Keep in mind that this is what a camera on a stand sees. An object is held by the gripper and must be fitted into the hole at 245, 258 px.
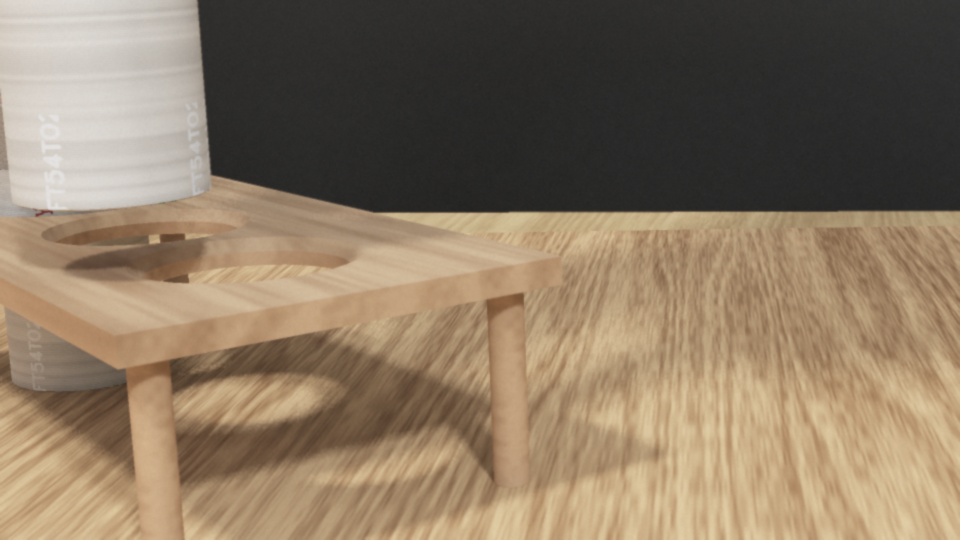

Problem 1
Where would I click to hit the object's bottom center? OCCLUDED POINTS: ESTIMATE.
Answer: x=113, y=195
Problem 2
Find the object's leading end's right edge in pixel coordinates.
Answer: x=211, y=188
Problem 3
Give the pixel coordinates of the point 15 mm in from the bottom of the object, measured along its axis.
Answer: x=103, y=83
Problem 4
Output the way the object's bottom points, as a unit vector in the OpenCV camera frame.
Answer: [0.04, 0.98, 0.21]
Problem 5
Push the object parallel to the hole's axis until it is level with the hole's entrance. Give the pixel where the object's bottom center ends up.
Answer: x=120, y=267
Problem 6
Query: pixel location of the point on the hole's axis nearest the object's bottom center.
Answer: x=240, y=187
